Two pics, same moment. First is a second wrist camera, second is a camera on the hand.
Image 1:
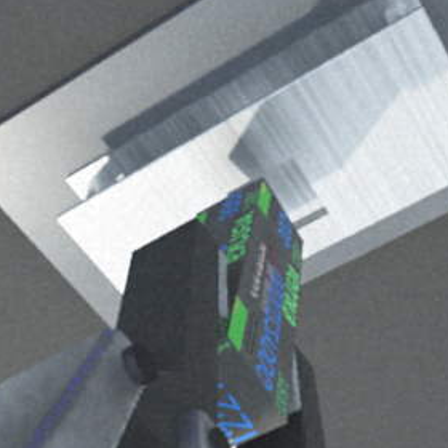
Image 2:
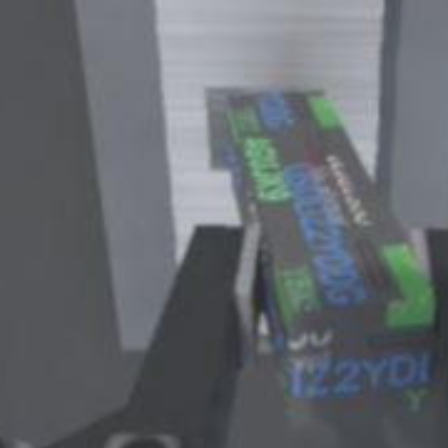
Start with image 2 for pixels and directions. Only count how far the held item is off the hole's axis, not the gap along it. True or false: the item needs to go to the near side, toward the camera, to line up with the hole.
False
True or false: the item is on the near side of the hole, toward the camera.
True
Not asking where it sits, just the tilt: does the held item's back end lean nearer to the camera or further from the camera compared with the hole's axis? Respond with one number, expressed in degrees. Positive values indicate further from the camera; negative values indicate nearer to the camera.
-3
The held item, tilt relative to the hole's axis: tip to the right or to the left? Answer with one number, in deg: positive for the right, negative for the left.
-12
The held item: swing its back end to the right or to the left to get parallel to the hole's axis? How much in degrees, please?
Left, 12°
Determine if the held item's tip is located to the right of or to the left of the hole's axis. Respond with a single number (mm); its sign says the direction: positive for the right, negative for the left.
5
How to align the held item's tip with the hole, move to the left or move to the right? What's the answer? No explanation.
Left
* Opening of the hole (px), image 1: (278, 203)
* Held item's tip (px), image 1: (250, 227)
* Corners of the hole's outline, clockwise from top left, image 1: (225, 193), (292, 157), (329, 213), (265, 247)
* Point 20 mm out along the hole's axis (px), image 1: (282, 253)
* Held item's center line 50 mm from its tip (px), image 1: (222, 344)
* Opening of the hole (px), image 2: (252, 131)
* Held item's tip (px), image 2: (276, 138)
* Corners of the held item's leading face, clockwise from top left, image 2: (226, 95), (323, 90), (323, 178), (231, 185)
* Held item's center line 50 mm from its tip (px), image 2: (332, 288)
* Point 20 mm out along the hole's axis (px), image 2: (242, 177)
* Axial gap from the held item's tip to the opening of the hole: 13 mm
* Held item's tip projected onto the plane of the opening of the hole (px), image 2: (281, 109)
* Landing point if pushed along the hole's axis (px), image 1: (248, 195)
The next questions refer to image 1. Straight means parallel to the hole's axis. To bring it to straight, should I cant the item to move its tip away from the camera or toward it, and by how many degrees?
Tip toward the camera, 11°
